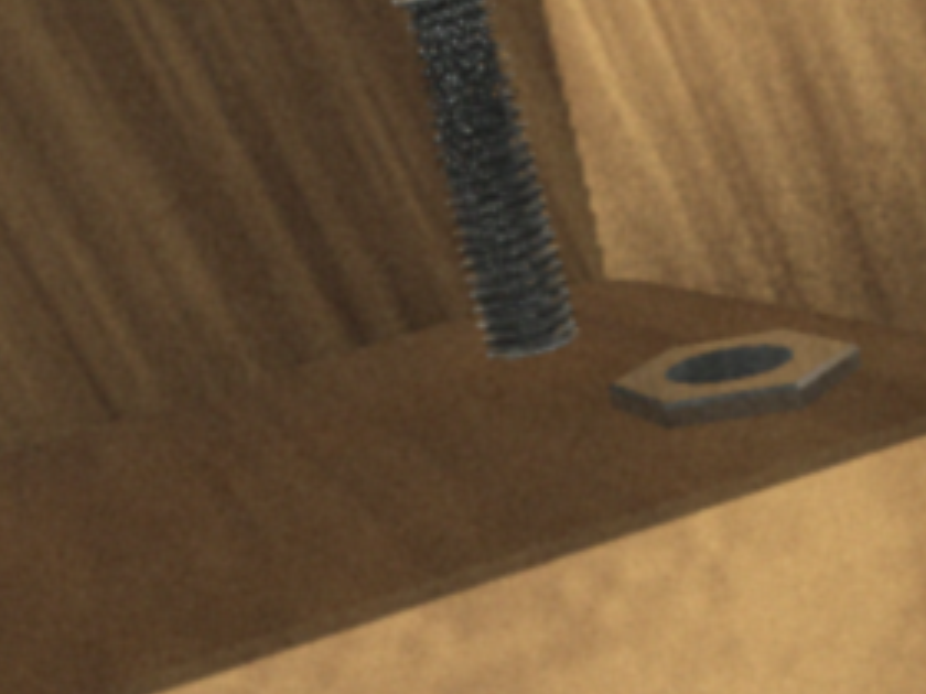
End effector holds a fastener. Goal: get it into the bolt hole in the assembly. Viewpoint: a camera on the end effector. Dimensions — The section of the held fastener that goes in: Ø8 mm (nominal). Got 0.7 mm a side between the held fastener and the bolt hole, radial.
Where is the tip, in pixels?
(532, 345)

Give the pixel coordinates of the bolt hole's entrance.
(728, 363)

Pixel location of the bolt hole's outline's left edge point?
(664, 376)

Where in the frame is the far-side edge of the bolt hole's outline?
(721, 348)

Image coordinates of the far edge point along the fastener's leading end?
(533, 333)

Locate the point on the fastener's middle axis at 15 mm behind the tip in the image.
(487, 167)

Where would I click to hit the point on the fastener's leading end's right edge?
(579, 334)

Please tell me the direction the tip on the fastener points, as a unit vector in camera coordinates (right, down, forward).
[0.28, 0.93, 0.23]

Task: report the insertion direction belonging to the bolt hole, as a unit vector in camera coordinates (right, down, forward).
[0.25, 0.94, 0.22]

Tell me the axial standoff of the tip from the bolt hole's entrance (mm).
2.6

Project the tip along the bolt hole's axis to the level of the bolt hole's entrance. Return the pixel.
(539, 375)

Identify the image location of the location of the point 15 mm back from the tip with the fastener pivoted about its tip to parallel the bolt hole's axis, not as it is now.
(493, 165)

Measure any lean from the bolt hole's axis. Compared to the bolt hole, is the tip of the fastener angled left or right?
Right.

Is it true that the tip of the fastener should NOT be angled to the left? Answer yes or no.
no

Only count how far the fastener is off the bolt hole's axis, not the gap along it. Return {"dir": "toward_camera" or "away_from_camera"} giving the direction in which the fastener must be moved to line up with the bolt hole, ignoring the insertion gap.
{"dir": "toward_camera"}
